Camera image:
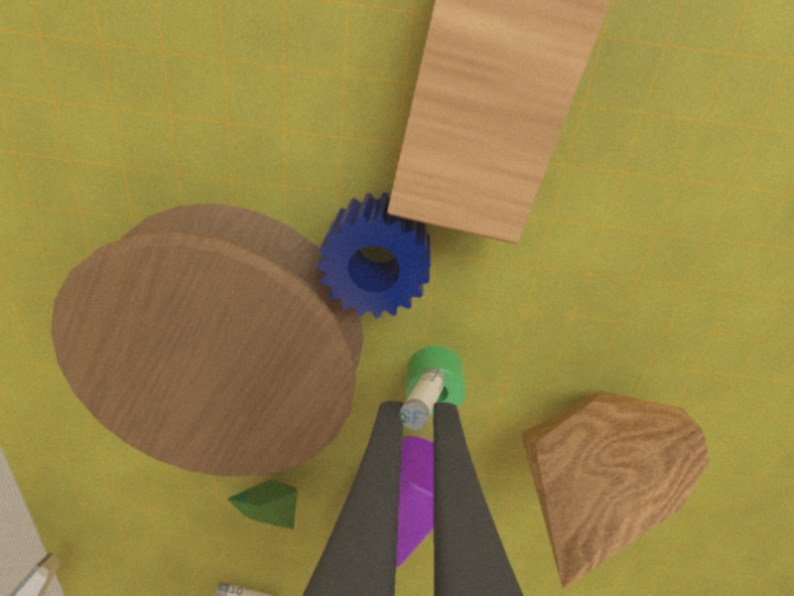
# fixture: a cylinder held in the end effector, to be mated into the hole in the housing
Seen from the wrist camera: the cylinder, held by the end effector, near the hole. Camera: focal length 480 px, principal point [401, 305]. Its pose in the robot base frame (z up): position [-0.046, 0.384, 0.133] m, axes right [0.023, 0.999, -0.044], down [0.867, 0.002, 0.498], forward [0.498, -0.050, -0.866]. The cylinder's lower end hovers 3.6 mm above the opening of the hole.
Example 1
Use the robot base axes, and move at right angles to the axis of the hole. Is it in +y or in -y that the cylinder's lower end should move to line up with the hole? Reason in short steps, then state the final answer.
Move right ≈ 0.4 mm, along [-0.03, 1.00, 0.00]
Move away from the camera ≈ 8.9 mm, along [1.00, 0.03, 0.00]
y: 0.4 × 1.0 + 8.9 × 0.03 = 0.7 mm
Answer: +y
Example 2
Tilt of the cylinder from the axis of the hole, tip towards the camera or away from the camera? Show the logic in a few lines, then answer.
Tip at [434, 378]
20 mm back along its center line: [420, 402]
If it were straight, that would be at [435, 425]
The difference has a component of 19.0 px towards the camera
At about 2.81 px/mm, that's 19.0 / 2.81 = 6.8 mm
Its tail end leans asin(6.8 / 20) = 20° that way, so its tip points away from the camera
Answer: Away
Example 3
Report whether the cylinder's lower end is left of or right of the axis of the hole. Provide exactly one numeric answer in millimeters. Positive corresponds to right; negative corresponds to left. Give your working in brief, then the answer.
Tip at [434, 378], hole at [435, 393]
Gap along the axis ≈ 3.6 mm
Pushed straight in, it lands at [433, 371]
Its miss has a component of 1.2 px left
Scale that way ≈ 3.16 px/mm
Offset = 1.2 / 3.16 = 0.4 mm
Answer: -0.4
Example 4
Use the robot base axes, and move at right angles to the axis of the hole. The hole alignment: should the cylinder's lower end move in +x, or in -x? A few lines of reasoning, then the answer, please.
Move right ≈ 0.4 mm, along [-0.03, 1.00, 0.00]
Move away from the camera ≈ 8.9 mm, along [1.00, 0.03, 0.00]
x: 0.4 × -0.03 + 8.9 × 1.0 = 8.9 mm
Answer: +x
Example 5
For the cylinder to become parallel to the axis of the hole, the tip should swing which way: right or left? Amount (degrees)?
10 deg left
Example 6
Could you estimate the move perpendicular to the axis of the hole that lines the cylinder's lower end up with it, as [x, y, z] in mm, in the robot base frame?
[8.8, 0.7, 0.0]
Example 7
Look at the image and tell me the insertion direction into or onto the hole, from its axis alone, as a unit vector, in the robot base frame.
[0.00, 0.00, -1.00]
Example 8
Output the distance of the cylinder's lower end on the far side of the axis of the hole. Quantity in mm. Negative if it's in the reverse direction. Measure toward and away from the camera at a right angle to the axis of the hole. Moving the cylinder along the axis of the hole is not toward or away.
-8.9
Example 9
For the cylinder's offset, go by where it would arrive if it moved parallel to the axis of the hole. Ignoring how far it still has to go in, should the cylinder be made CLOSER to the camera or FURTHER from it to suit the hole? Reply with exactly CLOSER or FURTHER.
FURTHER
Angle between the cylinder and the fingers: 29 deg
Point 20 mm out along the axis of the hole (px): [436, 439]
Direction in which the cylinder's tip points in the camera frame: [0.24, -0.17, 0.96]
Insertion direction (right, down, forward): [0.04, -0.50, 0.87]
